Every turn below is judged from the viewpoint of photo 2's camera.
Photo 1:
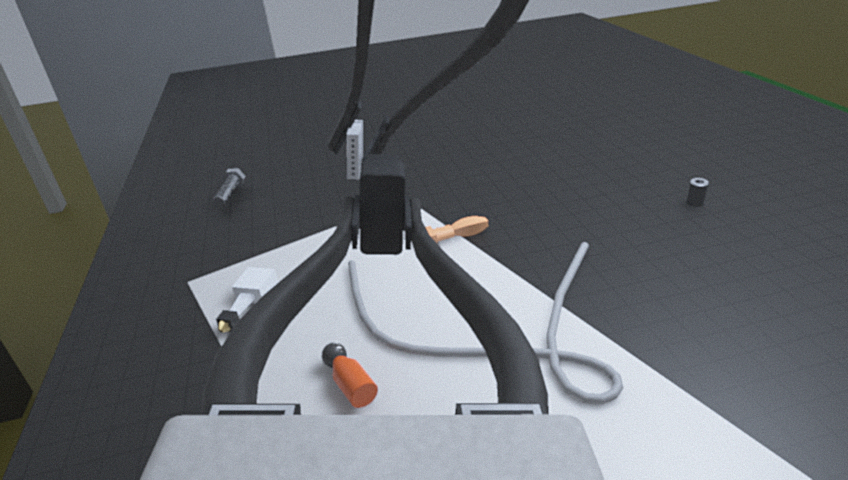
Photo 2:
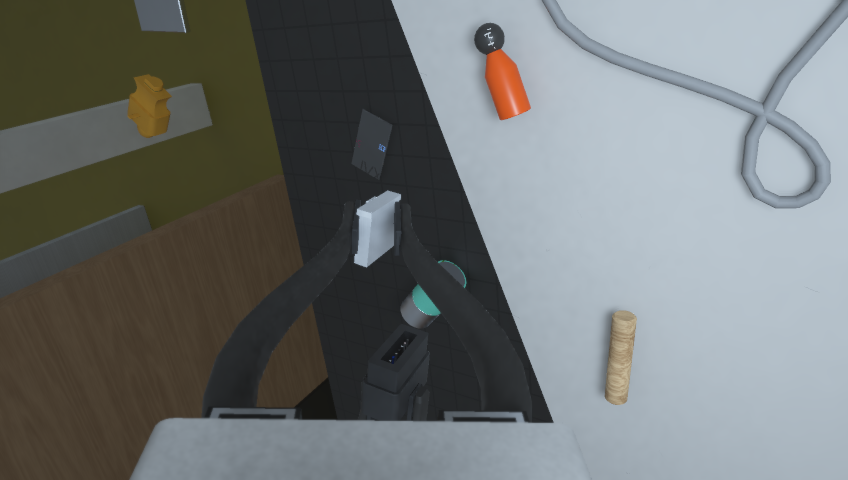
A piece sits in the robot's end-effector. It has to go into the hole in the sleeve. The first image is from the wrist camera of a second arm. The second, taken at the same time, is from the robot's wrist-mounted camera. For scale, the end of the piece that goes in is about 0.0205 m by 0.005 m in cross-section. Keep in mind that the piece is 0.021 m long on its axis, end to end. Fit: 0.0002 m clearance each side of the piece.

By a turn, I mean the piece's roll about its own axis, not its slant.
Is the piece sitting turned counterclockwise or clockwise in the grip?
clockwise
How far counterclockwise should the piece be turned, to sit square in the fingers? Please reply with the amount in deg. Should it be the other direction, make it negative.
+27
